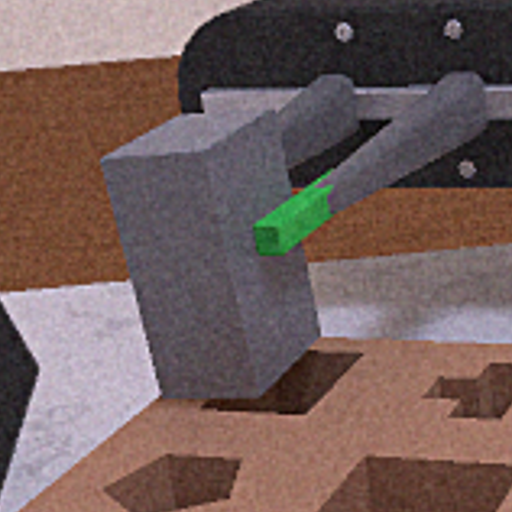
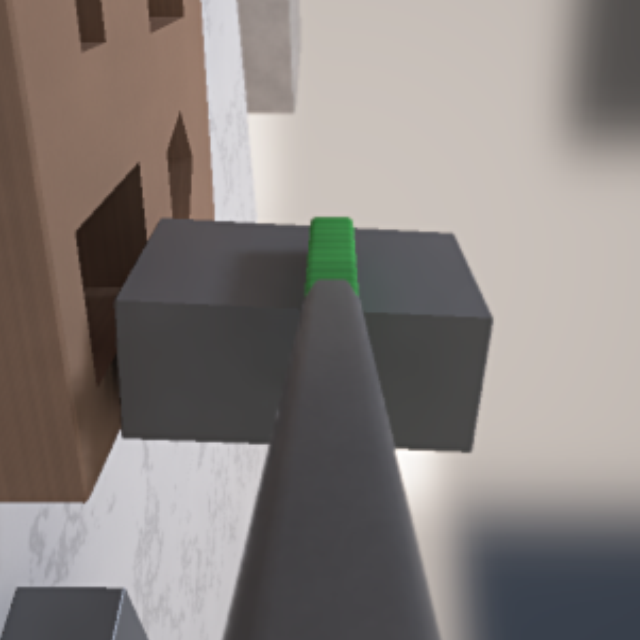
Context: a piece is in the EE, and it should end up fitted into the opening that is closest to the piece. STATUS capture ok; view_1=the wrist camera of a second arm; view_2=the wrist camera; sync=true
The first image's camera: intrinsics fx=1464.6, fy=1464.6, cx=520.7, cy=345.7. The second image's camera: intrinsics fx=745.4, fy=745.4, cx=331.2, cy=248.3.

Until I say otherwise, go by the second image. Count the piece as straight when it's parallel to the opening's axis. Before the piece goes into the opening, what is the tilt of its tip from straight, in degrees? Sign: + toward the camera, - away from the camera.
+3°
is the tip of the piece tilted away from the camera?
no
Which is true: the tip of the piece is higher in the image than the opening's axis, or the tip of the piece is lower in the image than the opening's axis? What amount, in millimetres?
Lower, 9 mm
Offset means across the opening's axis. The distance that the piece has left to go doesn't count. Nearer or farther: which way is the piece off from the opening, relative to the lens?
Farther
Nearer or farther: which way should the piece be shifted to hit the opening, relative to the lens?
Nearer
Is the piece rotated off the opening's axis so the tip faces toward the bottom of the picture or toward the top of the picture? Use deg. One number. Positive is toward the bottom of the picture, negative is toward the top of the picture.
-2
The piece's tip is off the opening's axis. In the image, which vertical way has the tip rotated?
Up
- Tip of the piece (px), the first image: (244, 366)
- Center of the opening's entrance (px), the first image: (285, 380)
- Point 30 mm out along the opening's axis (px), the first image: (267, 255)
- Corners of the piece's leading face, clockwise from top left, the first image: (161, 399), (231, 338), (321, 335), (259, 398)
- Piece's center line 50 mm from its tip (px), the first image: (195, 156)
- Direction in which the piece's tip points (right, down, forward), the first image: [0.14, 0.92, 0.38]
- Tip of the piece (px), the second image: (142, 318)
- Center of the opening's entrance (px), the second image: (120, 264)
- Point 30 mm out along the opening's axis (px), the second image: (299, 265)
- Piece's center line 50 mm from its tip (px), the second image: (431, 331)
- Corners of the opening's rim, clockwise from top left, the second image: (139, 161), (152, 287), (97, 388), (74, 231)
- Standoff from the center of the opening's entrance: 3 mm
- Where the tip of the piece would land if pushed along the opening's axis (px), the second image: (125, 318)
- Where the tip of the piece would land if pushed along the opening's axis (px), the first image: (246, 377)
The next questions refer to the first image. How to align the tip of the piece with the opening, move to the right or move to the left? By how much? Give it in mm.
Right, 9 mm
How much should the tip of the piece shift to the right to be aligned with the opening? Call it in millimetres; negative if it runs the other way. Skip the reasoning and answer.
+9
